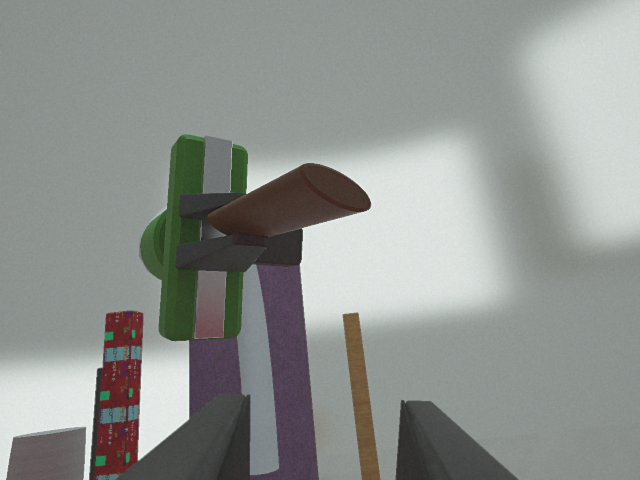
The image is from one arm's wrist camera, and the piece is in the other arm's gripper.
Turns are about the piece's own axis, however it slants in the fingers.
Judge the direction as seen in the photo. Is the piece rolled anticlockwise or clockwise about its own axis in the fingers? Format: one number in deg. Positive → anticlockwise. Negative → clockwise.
-16.1

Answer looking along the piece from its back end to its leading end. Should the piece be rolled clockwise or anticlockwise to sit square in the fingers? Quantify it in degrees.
16.1° clockwise

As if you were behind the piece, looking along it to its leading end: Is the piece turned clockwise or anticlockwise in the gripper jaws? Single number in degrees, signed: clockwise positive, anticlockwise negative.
-16.1

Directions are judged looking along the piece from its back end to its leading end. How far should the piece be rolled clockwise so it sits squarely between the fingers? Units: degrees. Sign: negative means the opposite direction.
16.1
